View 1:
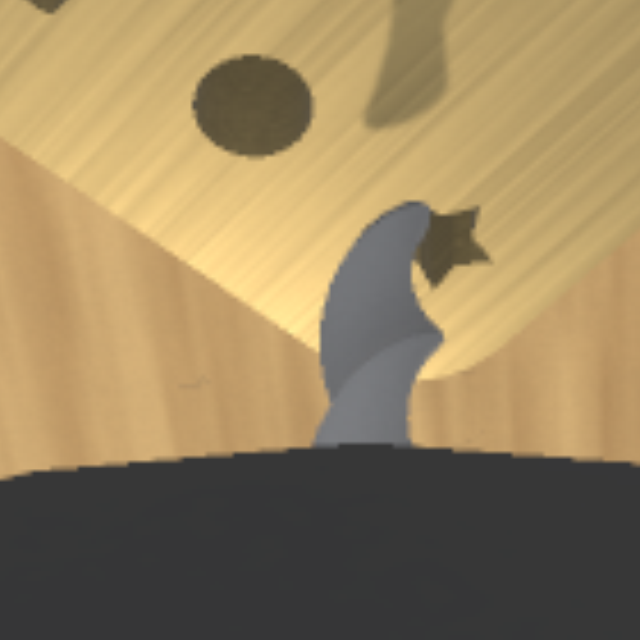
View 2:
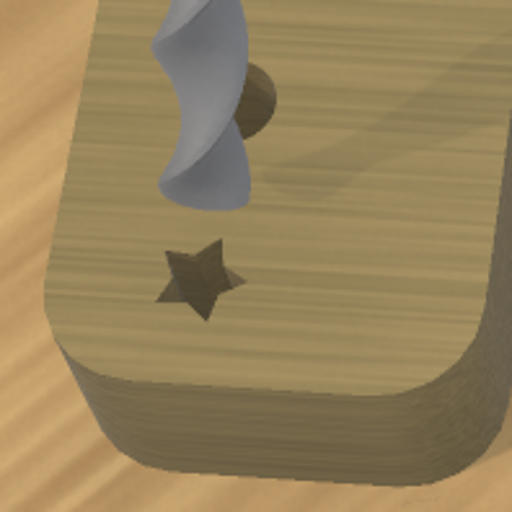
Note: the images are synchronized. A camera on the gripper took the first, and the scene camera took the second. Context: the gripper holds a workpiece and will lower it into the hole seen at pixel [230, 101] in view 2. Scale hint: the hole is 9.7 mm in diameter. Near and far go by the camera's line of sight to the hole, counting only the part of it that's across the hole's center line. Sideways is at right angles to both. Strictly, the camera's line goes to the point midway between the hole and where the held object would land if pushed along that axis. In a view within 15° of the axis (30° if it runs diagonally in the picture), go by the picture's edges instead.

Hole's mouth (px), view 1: (253, 106)
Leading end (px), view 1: (387, 241)
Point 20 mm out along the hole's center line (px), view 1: (240, 252)
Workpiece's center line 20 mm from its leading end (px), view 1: (381, 355)
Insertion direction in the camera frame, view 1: [0.01, -0.67, 0.74]
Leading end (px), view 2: (204, 192)
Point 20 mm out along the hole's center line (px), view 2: (196, 7)
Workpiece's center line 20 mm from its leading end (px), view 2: (200, 76)
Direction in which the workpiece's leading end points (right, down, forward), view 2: [-0.10, 0.58, 0.81]
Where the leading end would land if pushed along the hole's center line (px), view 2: (215, 221)
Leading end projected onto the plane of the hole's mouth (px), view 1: (387, 195)
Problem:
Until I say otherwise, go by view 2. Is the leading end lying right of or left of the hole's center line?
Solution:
Left
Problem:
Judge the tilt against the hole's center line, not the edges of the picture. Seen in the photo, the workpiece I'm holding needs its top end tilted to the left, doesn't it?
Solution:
Yes
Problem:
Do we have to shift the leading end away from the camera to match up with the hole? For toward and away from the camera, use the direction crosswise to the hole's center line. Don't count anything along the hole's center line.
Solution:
Yes
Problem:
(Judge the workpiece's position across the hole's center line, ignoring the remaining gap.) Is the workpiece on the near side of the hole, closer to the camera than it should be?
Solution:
Yes
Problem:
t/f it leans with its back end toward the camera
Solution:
false
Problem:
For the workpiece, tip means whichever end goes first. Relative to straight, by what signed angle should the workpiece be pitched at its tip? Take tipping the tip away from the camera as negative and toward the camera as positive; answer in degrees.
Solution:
-4.3°
